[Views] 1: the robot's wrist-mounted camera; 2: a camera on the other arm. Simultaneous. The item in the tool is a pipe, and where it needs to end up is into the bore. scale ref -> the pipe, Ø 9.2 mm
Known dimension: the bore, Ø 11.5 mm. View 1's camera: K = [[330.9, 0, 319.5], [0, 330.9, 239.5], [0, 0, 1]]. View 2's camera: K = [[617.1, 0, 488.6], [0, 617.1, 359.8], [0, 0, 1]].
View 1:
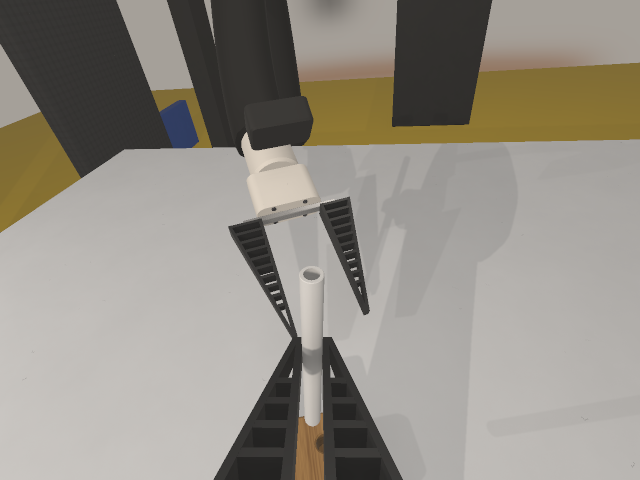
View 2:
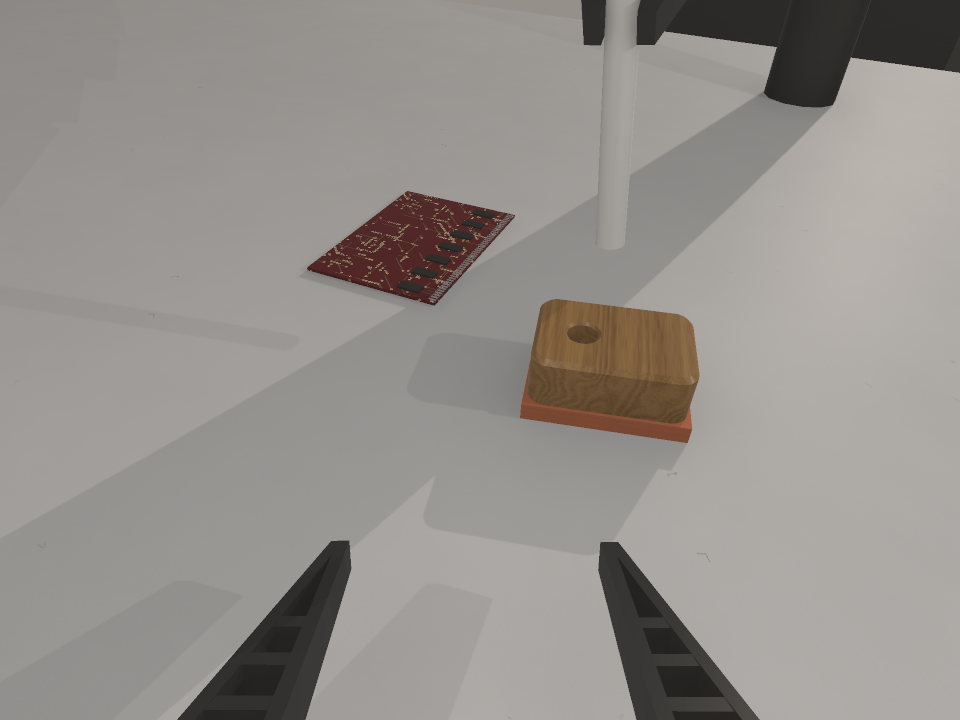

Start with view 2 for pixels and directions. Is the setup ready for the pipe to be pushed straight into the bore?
Not yet. Tilt the pipe's top 5.8° to the right, pivoting on its tip. Shift the pipe 0.0041 m to the left. Then guide it straight in.
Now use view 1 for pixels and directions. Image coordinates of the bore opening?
x=324, y=442
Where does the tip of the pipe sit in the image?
x=312, y=417
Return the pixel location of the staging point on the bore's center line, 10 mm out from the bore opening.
x=323, y=436
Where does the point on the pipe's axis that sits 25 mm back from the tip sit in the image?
x=312, y=397
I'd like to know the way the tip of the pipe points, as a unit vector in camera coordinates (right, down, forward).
[-0.01, 0.78, 0.62]
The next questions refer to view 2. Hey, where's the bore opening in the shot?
x=583, y=332
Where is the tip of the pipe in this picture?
x=610, y=243
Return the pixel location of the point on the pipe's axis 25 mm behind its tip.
x=614, y=167
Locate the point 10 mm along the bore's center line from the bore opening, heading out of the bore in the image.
x=586, y=309
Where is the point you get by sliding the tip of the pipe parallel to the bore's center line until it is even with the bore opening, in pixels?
x=594, y=334
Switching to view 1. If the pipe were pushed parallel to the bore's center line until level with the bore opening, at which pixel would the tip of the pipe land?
x=318, y=443
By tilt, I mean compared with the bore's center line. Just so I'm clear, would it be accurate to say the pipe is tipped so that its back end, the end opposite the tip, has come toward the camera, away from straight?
Yes
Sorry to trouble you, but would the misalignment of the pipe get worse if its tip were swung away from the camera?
Yes
